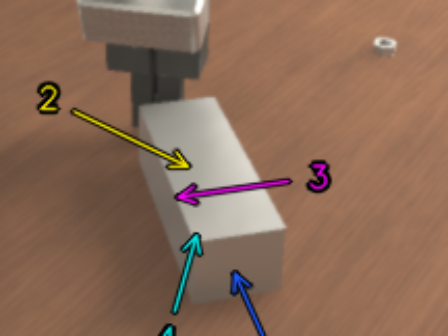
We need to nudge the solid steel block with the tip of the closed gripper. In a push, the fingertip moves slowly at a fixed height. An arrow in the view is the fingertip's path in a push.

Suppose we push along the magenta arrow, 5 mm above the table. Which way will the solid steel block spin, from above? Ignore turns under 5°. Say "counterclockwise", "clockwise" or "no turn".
counterclockwise
